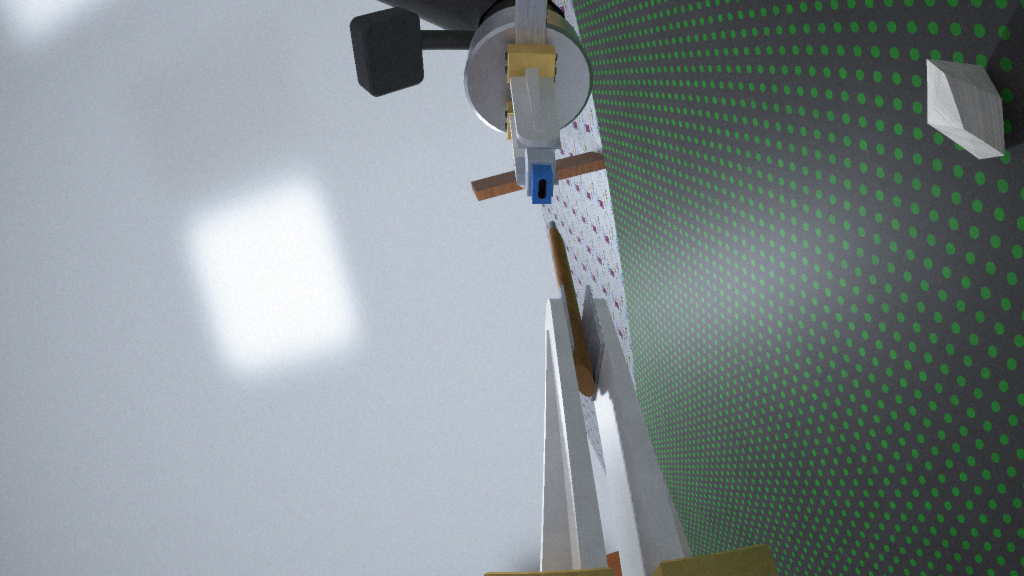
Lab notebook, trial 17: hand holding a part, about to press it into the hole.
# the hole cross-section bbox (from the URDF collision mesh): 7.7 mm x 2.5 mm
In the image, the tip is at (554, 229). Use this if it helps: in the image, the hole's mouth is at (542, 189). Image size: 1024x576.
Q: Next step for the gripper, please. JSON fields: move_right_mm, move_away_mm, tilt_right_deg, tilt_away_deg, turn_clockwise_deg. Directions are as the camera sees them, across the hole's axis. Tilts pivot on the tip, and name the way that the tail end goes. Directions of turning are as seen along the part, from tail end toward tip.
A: {"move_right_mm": -1.8, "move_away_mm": -3.9, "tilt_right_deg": -1, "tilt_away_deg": 2, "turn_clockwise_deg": 22}

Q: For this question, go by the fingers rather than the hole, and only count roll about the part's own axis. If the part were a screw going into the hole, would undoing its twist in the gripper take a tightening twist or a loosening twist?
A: It would take a tightening twist of 22 degrees.

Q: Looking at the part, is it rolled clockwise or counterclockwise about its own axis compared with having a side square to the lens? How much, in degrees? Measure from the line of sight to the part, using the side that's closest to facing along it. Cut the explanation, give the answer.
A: counterclockwise, 9°
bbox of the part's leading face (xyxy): [548, 220, 560, 238]
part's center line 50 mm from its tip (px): (573, 326)
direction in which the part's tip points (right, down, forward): [-0.02, -0.56, 0.83]
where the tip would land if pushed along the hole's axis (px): (548, 197)
